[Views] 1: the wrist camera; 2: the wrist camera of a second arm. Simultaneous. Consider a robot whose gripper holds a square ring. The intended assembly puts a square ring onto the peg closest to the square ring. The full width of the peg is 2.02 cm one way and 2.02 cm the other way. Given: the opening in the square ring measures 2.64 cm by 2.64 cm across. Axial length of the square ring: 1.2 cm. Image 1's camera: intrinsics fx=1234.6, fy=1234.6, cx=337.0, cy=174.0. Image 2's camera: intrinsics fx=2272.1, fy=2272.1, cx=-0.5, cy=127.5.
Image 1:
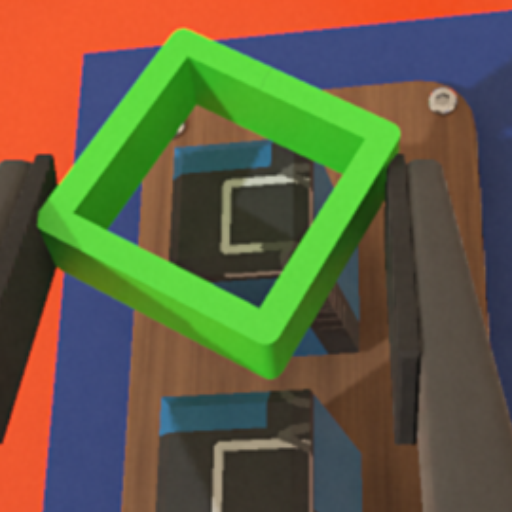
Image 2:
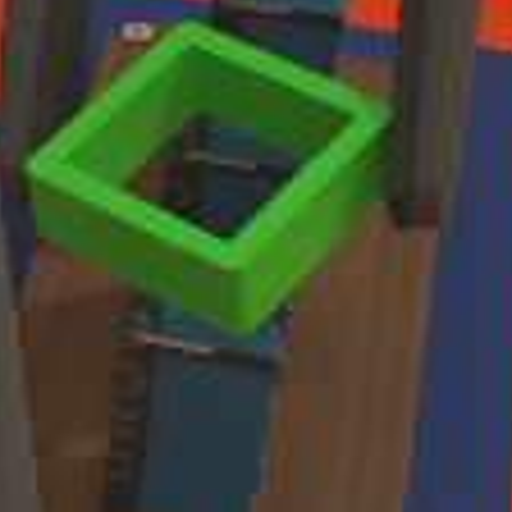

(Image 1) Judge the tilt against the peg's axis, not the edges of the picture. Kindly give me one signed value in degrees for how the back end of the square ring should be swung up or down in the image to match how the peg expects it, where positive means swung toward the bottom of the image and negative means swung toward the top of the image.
+5°

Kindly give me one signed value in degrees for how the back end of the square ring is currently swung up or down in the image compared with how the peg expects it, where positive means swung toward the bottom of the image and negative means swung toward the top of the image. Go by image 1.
-5°

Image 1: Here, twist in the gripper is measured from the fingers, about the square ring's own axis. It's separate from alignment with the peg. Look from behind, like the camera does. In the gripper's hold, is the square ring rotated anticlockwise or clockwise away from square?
It's rotated clockwise by 29 degrees.

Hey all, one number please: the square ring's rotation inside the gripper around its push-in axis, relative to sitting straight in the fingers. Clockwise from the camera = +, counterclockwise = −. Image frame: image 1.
29°

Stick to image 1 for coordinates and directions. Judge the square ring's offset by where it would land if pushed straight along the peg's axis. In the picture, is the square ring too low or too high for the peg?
It's too low in the picture.

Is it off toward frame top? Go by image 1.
No

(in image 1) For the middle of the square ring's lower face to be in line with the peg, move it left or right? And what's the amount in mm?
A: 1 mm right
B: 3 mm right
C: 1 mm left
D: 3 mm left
C

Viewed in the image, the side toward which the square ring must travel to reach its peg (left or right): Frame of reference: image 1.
Left

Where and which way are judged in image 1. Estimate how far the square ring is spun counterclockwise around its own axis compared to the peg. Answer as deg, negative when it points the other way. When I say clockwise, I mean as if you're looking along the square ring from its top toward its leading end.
-29

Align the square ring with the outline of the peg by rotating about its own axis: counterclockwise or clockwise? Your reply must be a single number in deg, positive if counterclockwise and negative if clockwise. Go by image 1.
29

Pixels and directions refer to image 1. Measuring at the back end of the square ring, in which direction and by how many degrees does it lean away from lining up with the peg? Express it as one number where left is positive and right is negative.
-10°
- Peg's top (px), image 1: (236, 200)
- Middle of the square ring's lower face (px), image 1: (228, 219)
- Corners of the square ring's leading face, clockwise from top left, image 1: (188, 75), (400, 174), (275, 384), (49, 265)
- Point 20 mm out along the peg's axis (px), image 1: (196, 138)
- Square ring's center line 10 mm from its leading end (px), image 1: (222, 182)
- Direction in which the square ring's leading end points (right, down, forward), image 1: [0.00, 0.49, 0.87]
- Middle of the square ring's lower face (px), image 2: (217, 206)
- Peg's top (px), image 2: (212, 279)
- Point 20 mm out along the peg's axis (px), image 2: (228, 160)
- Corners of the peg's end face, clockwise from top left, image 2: (161, 226), (283, 249), (266, 334), (138, 309)
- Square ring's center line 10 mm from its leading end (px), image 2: (210, 149)
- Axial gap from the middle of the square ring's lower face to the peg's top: 7 mm
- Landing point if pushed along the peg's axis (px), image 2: (211, 247)
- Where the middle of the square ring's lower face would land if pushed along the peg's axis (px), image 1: (242, 238)

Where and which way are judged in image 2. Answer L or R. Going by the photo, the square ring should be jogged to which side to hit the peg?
R

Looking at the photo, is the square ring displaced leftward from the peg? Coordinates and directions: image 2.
Yes
